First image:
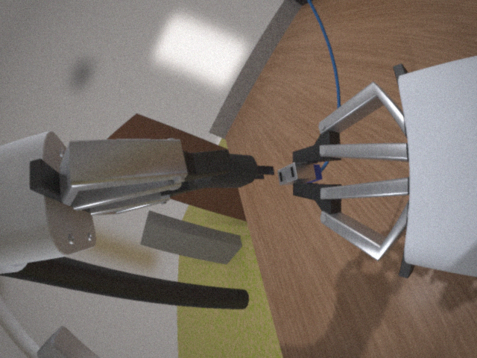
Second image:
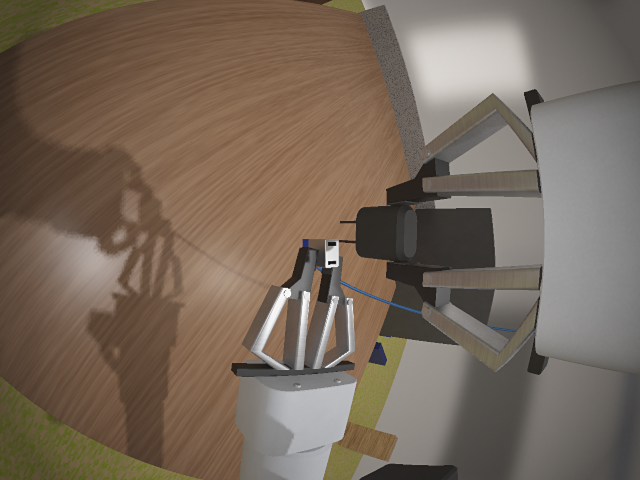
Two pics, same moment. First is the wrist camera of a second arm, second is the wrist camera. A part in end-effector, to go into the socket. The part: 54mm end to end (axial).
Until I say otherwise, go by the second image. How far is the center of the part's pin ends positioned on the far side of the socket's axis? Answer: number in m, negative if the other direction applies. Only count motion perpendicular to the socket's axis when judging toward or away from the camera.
0.005
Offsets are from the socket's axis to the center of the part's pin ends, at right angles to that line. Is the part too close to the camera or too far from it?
Too far
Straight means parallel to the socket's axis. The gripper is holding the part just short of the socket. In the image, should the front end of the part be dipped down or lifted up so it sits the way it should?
down
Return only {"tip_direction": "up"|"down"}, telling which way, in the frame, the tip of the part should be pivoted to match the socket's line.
{"tip_direction": "down"}
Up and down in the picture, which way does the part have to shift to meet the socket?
Down
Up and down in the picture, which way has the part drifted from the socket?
Up
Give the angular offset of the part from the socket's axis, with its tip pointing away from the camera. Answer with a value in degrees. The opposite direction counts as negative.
0
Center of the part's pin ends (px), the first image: (268, 173)
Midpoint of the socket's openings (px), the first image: (286, 174)
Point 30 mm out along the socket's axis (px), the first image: (250, 173)
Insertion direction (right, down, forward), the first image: [0.89, 0.00, 0.46]
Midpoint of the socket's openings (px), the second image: (332, 253)
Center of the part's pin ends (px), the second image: (342, 231)
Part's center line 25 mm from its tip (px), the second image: (370, 232)
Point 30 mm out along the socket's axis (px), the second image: (365, 255)
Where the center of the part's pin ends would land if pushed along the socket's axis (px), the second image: (338, 231)
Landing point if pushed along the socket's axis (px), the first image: (273, 173)
